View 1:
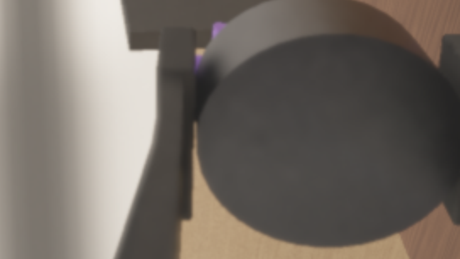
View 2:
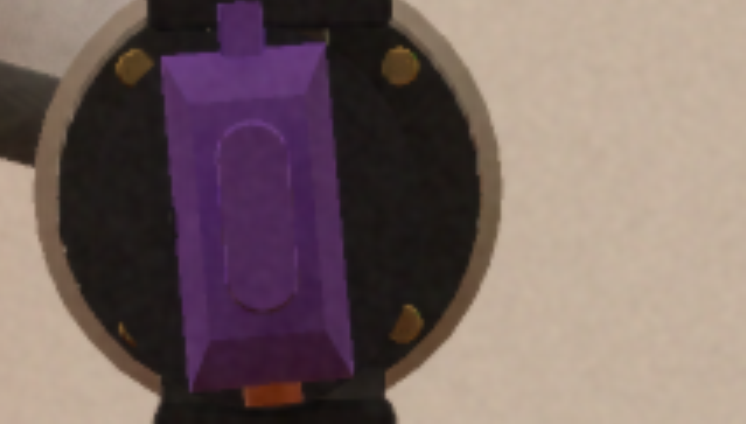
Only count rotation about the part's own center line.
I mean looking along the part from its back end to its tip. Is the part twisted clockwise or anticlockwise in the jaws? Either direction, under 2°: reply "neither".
clockwise
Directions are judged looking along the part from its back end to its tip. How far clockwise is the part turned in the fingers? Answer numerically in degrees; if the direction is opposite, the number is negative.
4.2
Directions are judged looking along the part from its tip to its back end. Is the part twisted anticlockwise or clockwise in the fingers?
anticlockwise
